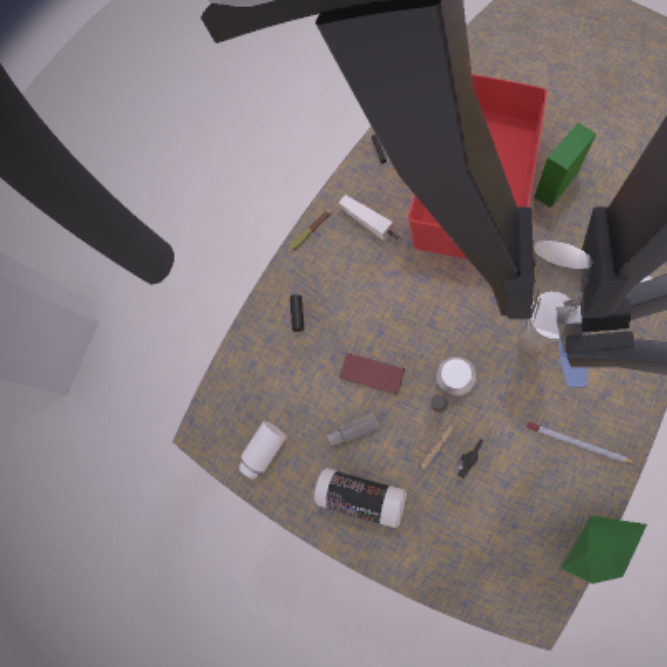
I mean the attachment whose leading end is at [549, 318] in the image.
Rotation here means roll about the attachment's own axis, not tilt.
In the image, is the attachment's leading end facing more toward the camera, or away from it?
away
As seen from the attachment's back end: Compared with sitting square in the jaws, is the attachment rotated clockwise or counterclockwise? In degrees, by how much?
20° clockwise
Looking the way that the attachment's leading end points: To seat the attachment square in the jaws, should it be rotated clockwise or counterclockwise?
counterclockwise
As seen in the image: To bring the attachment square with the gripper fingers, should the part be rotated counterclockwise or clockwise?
counterclockwise
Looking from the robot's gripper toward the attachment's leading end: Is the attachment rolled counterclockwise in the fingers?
no
